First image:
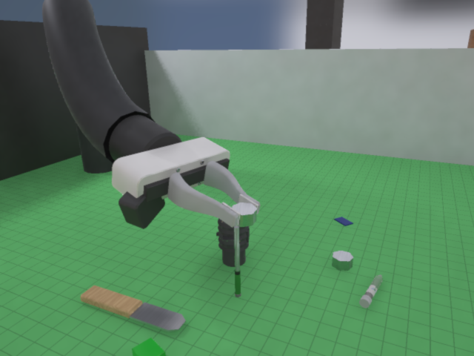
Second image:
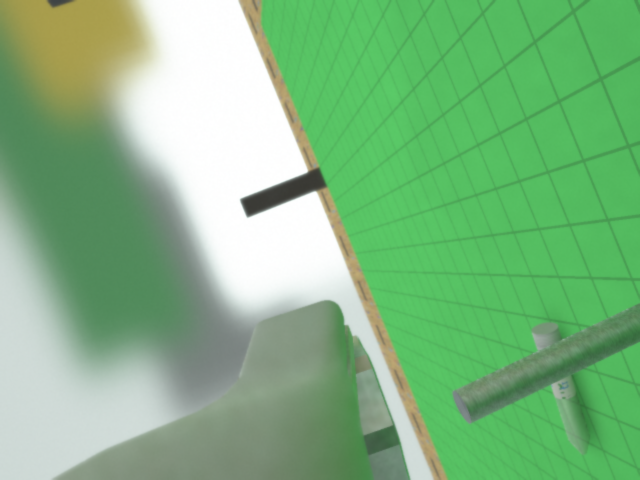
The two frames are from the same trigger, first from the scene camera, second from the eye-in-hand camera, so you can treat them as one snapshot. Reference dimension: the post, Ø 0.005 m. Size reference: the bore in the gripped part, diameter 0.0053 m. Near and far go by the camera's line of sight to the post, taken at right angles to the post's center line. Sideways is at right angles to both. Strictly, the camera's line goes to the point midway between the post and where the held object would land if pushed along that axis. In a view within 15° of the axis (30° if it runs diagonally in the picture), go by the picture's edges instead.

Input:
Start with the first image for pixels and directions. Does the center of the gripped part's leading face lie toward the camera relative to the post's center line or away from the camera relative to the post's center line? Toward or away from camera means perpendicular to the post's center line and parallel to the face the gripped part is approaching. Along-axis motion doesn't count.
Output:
Toward

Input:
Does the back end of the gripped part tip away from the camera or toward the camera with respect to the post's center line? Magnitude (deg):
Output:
6° toward

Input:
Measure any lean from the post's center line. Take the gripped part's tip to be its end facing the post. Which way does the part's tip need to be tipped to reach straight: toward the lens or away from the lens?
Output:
Toward the lens, by 6°.

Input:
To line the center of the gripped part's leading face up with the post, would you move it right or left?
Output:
Left

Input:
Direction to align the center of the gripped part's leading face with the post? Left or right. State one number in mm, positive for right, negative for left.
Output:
-7.2

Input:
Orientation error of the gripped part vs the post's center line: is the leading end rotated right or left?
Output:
Left

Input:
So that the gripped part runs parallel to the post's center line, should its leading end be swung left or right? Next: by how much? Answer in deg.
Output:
2° right
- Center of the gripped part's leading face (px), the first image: (243, 220)
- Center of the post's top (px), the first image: (236, 226)
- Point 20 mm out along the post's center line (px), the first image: (236, 208)
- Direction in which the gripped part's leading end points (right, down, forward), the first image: [-0.02, 0.90, 0.44]
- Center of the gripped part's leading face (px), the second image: (382, 409)
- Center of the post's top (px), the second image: (461, 407)
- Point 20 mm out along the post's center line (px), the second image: (336, 466)
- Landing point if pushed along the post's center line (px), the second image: (436, 383)
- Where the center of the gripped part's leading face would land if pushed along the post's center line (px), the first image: (243, 229)

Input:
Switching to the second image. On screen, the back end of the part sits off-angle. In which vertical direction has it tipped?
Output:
Up

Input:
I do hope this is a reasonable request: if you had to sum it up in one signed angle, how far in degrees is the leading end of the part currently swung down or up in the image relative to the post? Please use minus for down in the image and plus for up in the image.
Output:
-5°

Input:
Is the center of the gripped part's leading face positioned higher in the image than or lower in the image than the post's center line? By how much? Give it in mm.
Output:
4.6 mm higher

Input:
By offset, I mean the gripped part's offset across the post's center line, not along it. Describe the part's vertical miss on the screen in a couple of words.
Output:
Too far up

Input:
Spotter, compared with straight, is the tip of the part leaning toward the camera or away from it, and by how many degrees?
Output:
Toward the camera, 2°

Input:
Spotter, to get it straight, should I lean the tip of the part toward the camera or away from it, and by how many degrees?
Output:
Away from the camera, 2°
